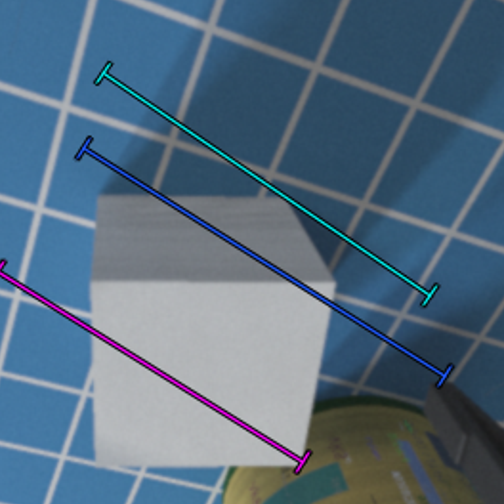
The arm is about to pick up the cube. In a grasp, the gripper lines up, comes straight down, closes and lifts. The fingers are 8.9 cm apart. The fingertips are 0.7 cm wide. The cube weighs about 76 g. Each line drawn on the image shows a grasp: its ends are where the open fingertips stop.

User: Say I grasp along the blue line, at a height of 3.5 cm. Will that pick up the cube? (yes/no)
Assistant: no
